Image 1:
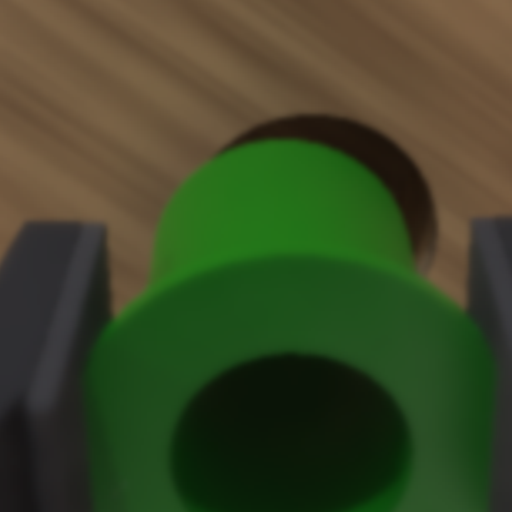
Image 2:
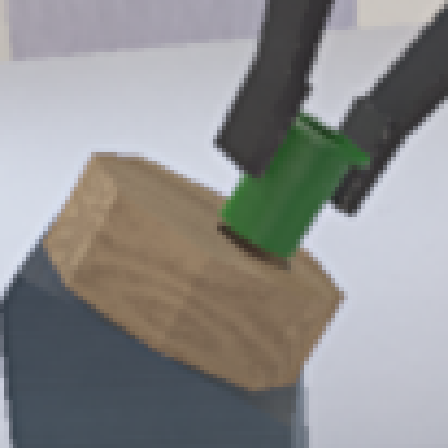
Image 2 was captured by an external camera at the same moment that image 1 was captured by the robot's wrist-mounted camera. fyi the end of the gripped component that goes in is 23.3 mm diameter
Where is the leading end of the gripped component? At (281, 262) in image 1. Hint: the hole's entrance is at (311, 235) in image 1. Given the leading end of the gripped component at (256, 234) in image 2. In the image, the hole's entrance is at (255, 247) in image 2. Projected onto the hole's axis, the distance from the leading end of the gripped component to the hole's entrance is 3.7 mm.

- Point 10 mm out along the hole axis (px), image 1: (313, 281)
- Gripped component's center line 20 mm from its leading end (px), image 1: (286, 367)
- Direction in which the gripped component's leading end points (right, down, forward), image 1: [-0.02, -0.47, 0.88]
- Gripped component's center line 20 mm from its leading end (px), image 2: (294, 172)
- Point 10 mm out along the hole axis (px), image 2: (273, 216)
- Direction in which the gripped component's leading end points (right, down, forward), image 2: [-0.53, 0.81, 0.24]
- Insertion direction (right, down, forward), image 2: [-0.52, 0.82, 0.25]
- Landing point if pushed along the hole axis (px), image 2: (249, 246)
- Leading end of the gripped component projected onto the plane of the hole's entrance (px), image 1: (281, 246)

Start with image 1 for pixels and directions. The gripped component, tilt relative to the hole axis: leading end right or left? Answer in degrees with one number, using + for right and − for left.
-1

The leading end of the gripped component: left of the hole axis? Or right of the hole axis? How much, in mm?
2.8 mm left

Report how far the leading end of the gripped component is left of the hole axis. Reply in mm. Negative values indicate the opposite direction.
2.8

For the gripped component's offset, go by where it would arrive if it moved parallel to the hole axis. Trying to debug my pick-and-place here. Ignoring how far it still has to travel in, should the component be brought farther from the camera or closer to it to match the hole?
Closer
